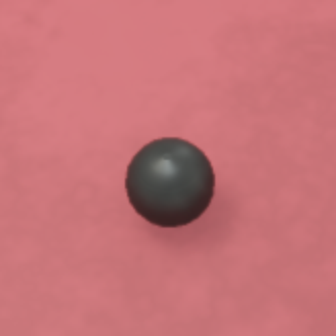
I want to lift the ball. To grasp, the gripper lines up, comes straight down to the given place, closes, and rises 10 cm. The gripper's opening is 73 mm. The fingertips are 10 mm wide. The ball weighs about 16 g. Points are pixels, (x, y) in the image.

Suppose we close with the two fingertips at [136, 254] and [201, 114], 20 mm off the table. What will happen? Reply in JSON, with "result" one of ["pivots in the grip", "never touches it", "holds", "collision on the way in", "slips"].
{"result": "holds"}
